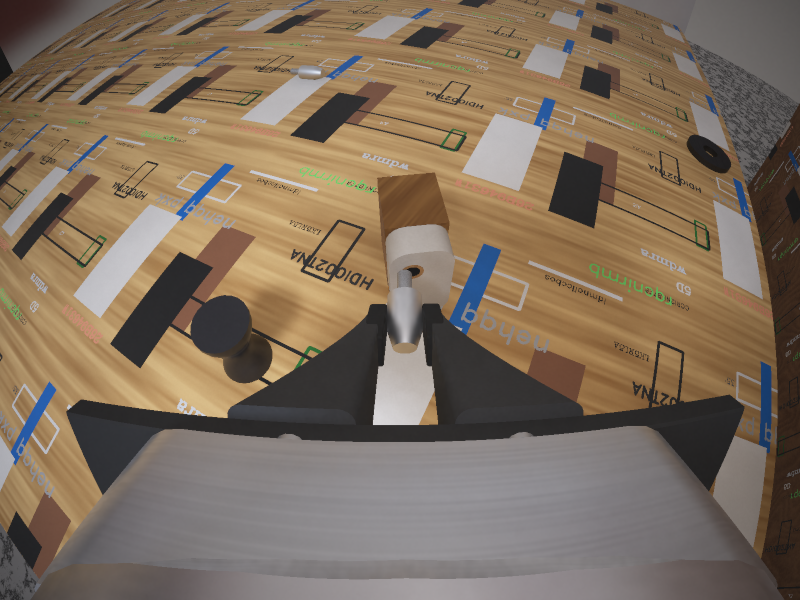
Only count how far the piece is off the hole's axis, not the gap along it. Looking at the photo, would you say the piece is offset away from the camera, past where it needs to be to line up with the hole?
No

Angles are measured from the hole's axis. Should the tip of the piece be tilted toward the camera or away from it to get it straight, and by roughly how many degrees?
Toward the camera, 3°

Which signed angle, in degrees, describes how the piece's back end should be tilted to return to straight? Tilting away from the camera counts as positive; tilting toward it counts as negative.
+3°

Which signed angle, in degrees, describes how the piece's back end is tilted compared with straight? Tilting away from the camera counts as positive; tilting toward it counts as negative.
-3°

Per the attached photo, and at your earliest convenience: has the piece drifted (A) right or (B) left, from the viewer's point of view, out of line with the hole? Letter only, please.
B

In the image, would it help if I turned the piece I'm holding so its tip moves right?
No

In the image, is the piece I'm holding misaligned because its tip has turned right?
Yes
